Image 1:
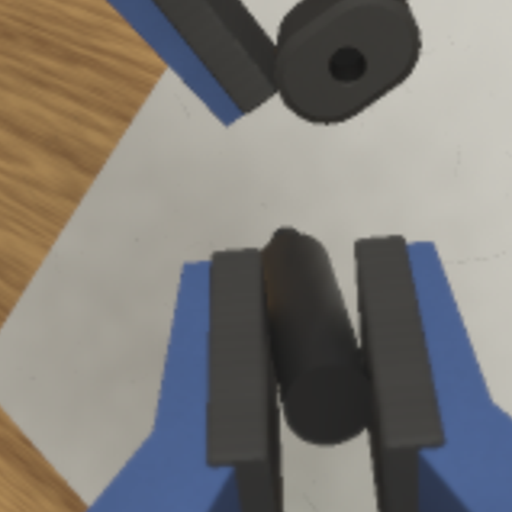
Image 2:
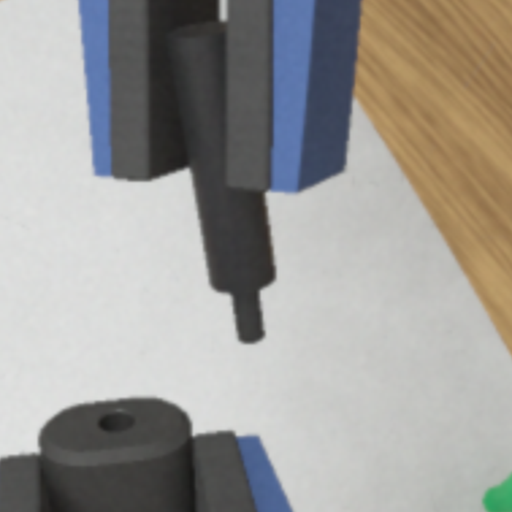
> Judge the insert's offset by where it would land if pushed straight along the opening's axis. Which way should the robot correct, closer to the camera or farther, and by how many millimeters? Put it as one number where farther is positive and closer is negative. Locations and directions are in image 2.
-15.4 mm
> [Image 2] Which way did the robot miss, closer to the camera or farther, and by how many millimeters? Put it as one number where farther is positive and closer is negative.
+15.4 mm
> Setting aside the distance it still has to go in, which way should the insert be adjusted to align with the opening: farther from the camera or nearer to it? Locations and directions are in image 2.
Nearer
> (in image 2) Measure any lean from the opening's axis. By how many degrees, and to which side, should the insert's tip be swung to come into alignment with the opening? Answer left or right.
5 degrees, left
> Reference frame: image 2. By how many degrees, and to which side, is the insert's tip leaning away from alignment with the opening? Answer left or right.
5 degrees, right
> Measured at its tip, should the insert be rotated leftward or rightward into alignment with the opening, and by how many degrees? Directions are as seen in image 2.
Leftward, 5°
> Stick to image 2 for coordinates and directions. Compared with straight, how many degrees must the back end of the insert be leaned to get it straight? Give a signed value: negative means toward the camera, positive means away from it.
-3°
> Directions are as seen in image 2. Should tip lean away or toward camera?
away
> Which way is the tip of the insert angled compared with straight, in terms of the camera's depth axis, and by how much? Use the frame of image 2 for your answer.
Toward the camera, 3°
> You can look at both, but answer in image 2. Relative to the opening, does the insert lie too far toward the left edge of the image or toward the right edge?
It lies too far toward the right edge.
